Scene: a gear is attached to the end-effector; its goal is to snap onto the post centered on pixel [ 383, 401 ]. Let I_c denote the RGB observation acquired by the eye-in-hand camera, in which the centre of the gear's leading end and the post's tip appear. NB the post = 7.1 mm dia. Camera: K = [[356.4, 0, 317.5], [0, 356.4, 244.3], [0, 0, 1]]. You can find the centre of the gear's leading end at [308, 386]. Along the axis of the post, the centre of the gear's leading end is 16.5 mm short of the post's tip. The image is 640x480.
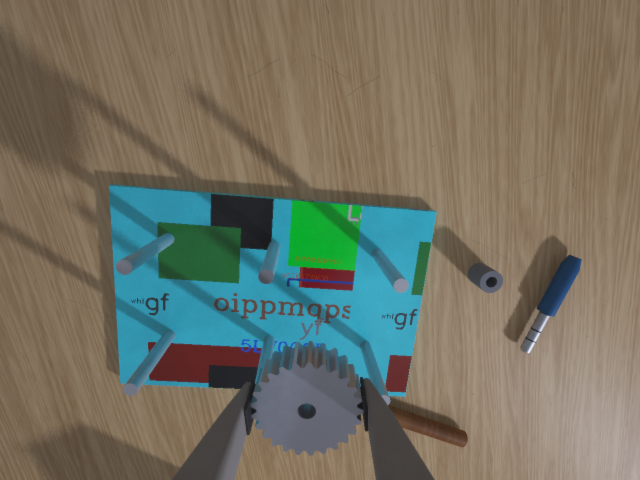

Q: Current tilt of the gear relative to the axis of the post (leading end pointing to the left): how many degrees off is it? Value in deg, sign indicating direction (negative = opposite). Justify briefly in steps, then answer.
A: Leading end at [308, 386]
10 mm back along its center line: [307, 402]
If it were straight, that would be at [308, 401]
The difference has a component of 1.6 px to the left
At about 2.41 px/mm, that's 1.6 / 2.41 = 0.7 mm
Its back end leans asin(0.7 / 10) = 4° that way, so its leading end points to the right
So: -4
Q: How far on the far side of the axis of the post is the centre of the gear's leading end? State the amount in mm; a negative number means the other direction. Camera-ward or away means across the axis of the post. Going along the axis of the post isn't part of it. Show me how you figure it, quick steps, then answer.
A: Leading end at [308, 386], post at [383, 401]
Gap along the axis ≈ 16.5 mm
Pushed straight on, it lands at [307, 364]
Its miss has a component of 49.9 px nearer to the camera
Scale that way ≈ 1.74 px/mm
Offset = 49.9 / 1.74 = 28.7 mm
So: -28.7
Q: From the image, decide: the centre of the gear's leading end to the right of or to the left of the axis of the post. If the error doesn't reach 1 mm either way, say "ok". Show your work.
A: Leading end at [308, 386], post at [383, 401]
Gap along the axis ≈ 16.5 mm
Pushed straight on, it lands at [307, 364]
Its miss has a component of 67.4 px to the left
Scale that way ≈ 2.01 px/mm
Offset = 67.4 / 2.01 = 33.5 mm
So: Left
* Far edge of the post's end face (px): [384, 406]
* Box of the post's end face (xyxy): [376, 395, 390, 406]
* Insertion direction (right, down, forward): [-0.04, -0.25, 0.97]
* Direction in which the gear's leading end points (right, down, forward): [0.02, -0.29, 0.96]
